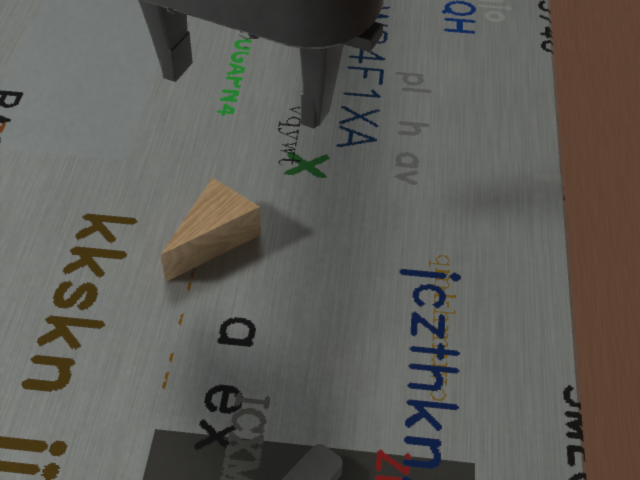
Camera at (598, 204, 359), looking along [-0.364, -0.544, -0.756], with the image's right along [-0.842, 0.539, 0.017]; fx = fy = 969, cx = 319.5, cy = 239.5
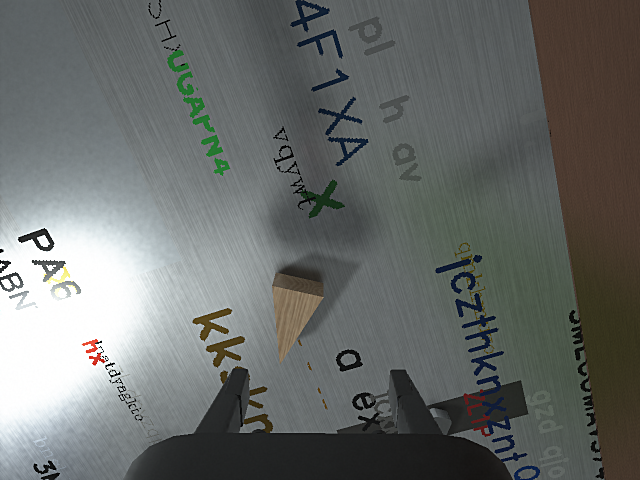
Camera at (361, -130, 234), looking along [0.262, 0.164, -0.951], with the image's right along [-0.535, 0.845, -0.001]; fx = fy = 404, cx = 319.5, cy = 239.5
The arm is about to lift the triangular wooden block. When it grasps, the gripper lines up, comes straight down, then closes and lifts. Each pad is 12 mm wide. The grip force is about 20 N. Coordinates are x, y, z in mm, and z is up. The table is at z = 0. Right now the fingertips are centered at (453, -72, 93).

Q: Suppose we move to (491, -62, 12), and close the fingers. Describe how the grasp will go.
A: It's held firmly, and lifts cleanly.
